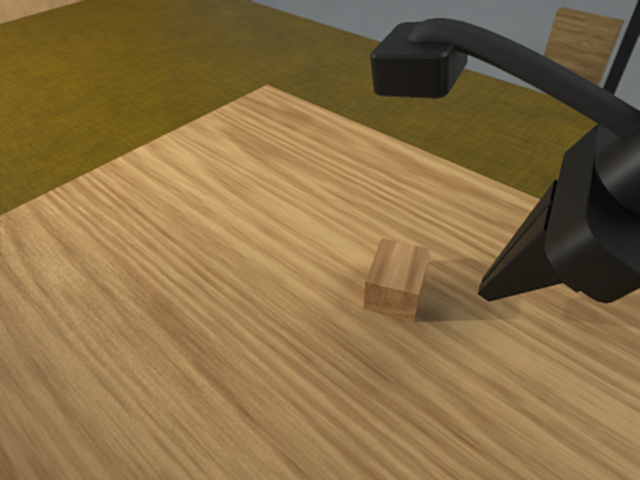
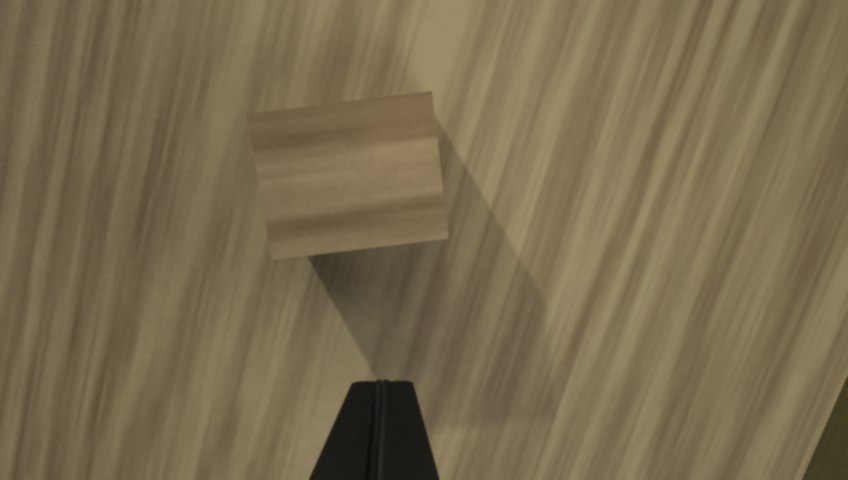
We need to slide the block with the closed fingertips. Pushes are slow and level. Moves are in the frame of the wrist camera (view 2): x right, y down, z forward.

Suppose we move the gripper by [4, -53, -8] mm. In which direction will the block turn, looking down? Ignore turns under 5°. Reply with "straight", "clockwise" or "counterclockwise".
counterclockwise

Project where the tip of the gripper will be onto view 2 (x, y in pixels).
[394, 203]

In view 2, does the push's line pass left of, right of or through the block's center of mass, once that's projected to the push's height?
Right of it

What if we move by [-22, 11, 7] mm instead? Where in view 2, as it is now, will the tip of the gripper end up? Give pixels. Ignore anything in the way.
[313, 417]

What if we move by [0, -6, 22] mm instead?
[388, 351]

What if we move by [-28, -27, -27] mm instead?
[251, 307]

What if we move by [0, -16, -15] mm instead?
[377, 344]
